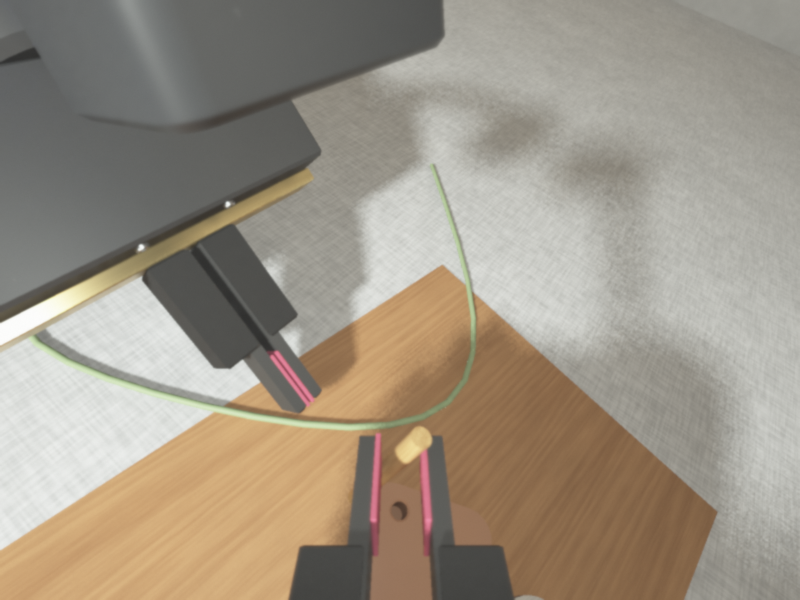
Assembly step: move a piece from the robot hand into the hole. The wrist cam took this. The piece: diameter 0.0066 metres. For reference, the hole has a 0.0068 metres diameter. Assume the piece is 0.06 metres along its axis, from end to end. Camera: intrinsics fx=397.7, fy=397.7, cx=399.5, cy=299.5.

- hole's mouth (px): [399, 510]
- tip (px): [355, 497]
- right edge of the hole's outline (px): [408, 510]
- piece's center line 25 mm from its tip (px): [378, 476]
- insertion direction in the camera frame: [-0.20, 0.58, 0.79]
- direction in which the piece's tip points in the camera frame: [-0.39, 0.63, 0.67]
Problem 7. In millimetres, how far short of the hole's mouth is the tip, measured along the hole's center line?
Hard to tell when looking along the axis: roughly 0 to 19 mm. A look from the side would settle it.
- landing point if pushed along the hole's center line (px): [355, 498]
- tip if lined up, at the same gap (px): [401, 509]
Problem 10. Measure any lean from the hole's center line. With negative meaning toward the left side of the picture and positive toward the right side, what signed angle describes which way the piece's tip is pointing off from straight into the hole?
-11.6°
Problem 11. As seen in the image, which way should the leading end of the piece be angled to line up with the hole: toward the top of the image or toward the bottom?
top
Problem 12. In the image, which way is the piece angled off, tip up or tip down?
Tip down
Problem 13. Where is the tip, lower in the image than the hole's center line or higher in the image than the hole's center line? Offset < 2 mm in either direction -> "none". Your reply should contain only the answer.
higher
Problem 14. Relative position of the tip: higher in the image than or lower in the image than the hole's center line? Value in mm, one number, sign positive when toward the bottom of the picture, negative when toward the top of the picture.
-3.6
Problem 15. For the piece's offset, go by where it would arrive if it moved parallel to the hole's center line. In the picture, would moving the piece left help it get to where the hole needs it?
No
